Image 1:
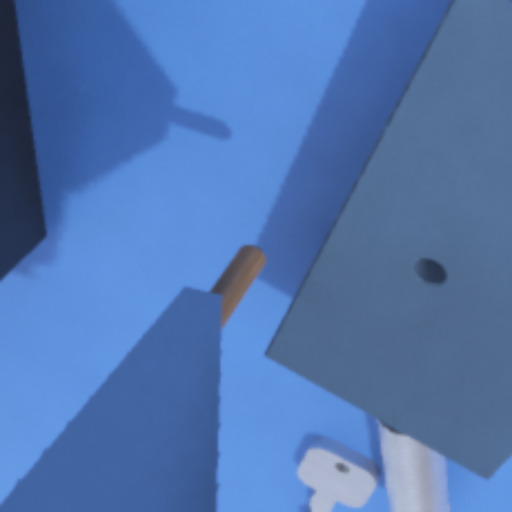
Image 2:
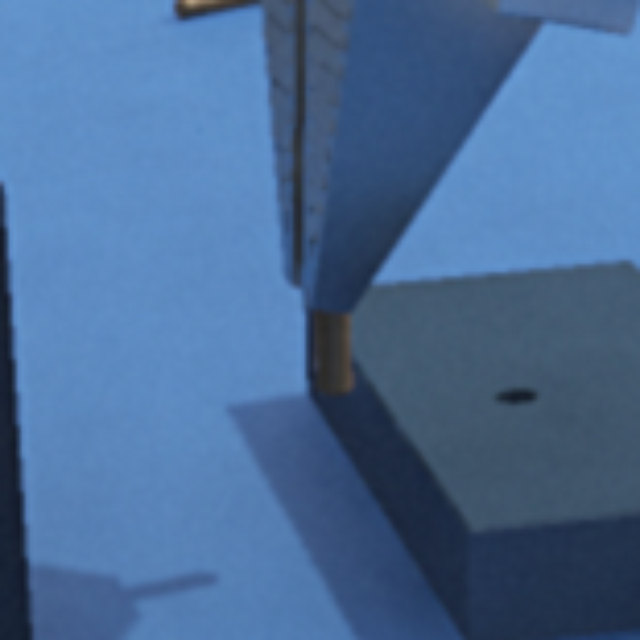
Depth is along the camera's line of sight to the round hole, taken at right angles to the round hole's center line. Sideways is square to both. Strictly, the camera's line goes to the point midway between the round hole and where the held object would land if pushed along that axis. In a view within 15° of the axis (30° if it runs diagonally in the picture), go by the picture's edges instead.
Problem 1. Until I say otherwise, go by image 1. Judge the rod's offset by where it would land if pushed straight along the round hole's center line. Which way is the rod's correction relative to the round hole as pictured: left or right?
Right
